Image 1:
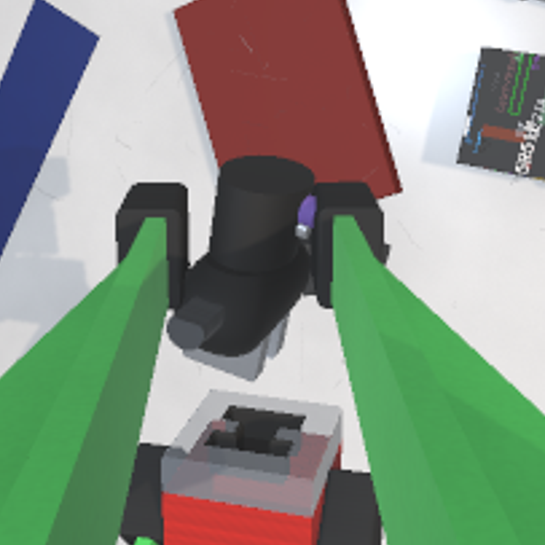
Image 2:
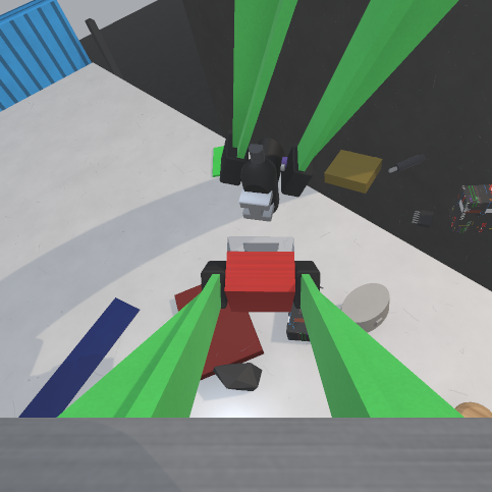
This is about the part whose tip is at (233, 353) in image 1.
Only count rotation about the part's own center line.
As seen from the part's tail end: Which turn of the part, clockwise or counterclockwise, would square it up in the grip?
Counterclockwise

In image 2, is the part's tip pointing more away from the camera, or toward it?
Toward

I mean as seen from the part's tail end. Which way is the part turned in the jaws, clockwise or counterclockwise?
Clockwise
